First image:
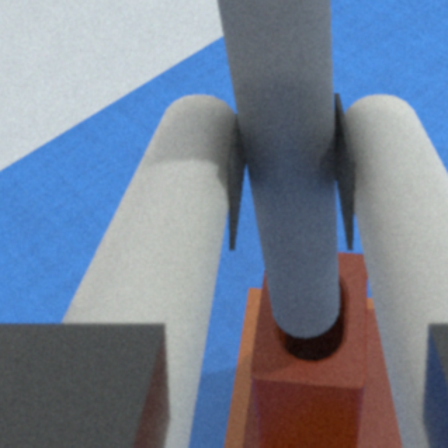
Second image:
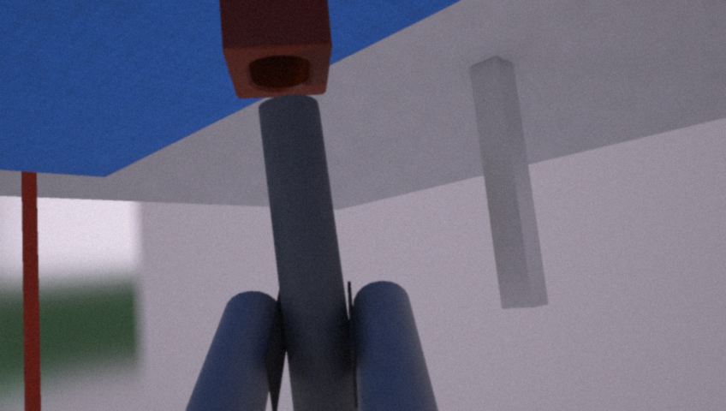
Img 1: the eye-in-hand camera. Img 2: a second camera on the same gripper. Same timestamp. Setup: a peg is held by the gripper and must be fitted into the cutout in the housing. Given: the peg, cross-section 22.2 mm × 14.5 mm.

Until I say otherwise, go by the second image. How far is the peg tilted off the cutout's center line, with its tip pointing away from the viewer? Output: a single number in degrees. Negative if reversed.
3
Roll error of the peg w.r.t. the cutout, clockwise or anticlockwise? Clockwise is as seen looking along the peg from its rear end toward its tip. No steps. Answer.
Anticlockwise
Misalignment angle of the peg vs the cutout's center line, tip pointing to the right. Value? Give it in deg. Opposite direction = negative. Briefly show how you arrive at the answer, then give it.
Tip at (290, 112)
50 mm back along its center line: (316, 315)
If it were straight, that would be at (307, 316)
The difference has a component of 8.3 px to the right
At about 4.3 px/mm, that's 8.3 / 4.3 = 1.9 mm
Its rear end leans asin(1.9 / 50) = 2° that way, so its tip points to the left
=> -2
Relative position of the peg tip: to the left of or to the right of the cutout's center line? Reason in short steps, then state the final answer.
Tip at (290, 112), cutout at (280, 75)
Gap along the axis ≈ 9.7 mm
Pushed straight in, it lands at (287, 75)
Its miss has a component of 6.8 px to the right
Scale that way ≈ 4.02 px/mm
Offset = 6.8 / 4.02 = 1.7 mm
=> Right
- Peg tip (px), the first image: (304, 287)
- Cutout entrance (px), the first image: (312, 311)
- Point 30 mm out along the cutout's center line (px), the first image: (312, 235)
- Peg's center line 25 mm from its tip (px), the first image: (298, 224)
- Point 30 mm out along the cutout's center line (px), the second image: (290, 193)
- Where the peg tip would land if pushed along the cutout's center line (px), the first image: (305, 309)
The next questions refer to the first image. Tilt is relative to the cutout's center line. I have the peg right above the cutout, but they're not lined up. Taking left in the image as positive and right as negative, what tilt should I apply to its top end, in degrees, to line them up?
-2°
